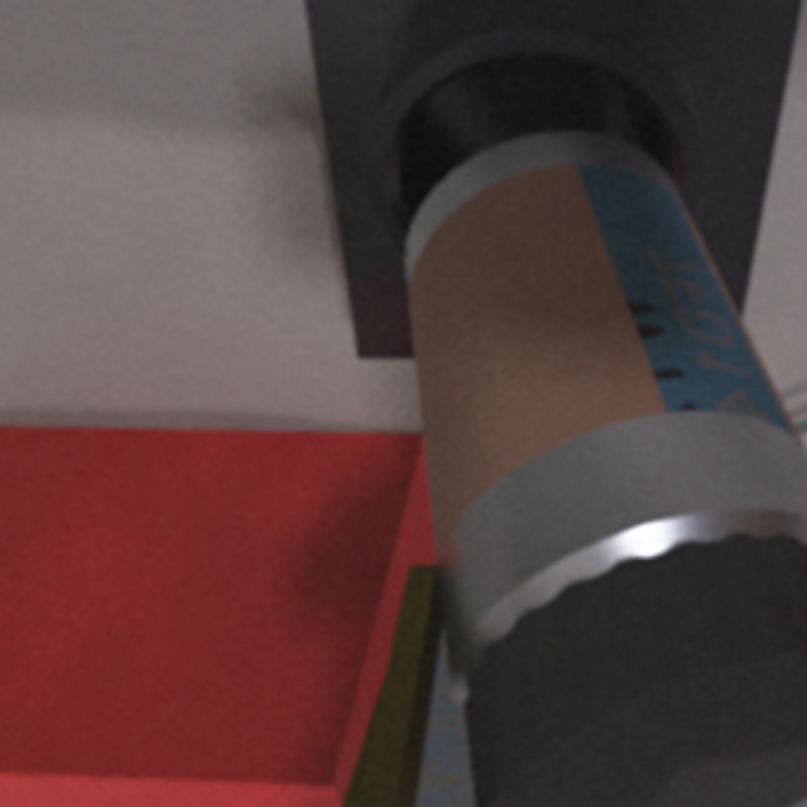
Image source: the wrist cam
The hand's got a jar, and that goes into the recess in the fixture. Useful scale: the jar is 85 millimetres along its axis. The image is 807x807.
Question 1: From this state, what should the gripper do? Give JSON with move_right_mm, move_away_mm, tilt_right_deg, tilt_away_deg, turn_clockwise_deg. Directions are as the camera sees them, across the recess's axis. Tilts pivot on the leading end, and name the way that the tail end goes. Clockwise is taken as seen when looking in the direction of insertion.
{"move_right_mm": -1.8, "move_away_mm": -3.5, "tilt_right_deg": -11, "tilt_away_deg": -2, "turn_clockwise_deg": 0}
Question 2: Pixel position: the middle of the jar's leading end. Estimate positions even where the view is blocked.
(546, 241)
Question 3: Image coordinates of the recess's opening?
(537, 186)
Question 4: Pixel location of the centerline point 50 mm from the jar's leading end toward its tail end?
(617, 483)
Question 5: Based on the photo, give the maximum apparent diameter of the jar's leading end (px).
256 px
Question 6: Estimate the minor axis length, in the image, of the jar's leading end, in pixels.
189 px
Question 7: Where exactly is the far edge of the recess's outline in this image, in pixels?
(535, 289)
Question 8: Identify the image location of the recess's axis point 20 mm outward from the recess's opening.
(535, 256)
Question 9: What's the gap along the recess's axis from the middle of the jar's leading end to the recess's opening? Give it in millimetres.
12 mm
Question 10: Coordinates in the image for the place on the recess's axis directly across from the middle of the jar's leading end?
(536, 225)
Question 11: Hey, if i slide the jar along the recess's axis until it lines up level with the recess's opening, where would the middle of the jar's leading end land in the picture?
(546, 201)
